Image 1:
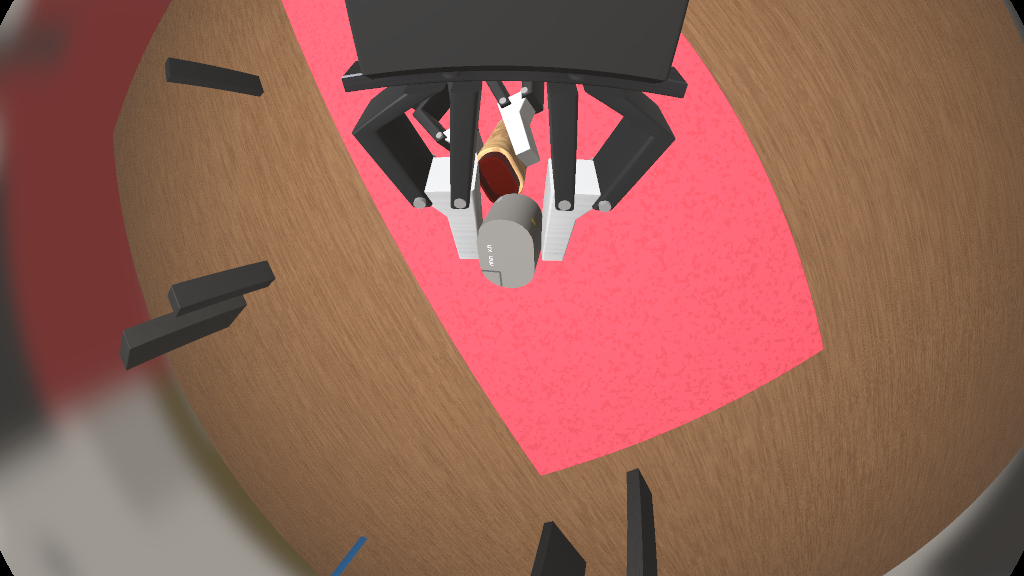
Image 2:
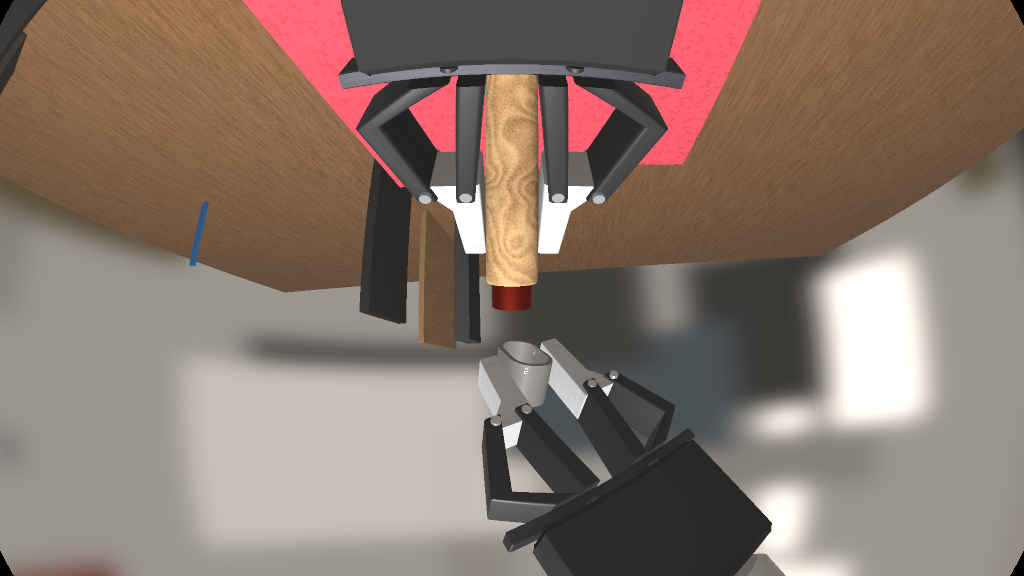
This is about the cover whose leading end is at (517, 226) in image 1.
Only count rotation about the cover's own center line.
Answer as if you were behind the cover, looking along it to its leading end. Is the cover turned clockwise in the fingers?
No
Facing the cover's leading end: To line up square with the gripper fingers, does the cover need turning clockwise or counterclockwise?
Counterclockwise
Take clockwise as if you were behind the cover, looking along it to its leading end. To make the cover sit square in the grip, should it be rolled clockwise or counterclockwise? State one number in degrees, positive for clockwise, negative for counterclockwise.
5
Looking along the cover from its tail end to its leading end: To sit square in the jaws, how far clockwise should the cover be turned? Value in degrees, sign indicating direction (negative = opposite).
5
